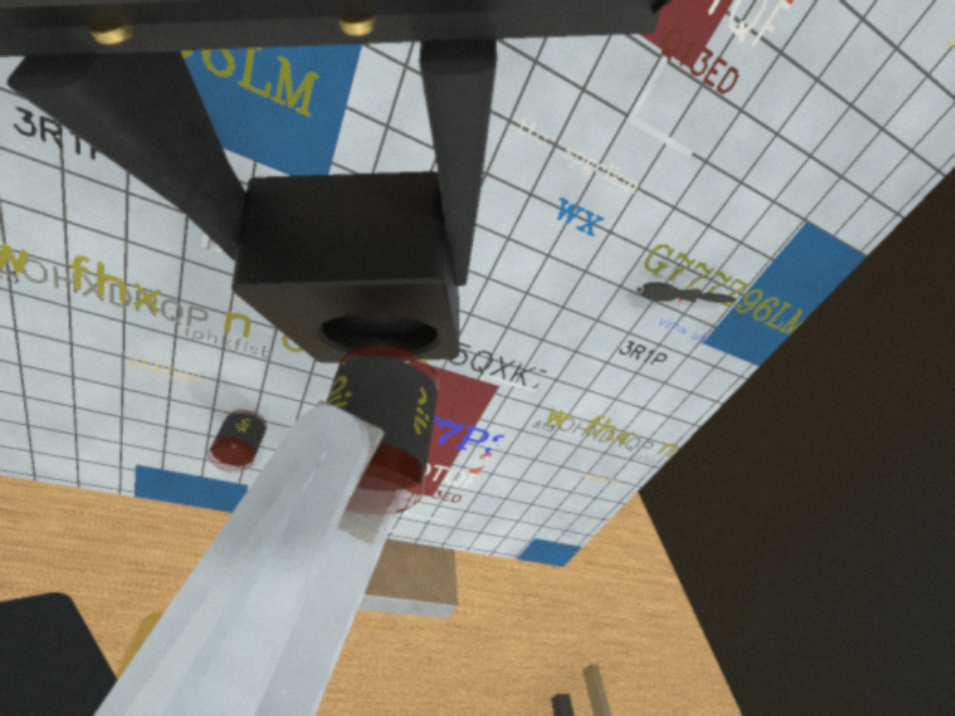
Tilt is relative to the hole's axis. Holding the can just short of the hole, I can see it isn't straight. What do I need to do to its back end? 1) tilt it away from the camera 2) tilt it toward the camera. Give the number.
1
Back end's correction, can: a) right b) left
a
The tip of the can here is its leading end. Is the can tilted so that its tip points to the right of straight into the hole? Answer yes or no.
yes
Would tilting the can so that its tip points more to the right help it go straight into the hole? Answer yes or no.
no
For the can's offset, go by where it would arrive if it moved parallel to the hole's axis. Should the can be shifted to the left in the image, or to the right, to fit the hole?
It should be shifted to the left.
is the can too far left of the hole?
no
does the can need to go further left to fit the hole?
yes
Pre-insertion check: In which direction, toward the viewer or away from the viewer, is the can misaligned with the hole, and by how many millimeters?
Away from the viewer, 5 mm
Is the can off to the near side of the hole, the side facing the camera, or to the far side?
far
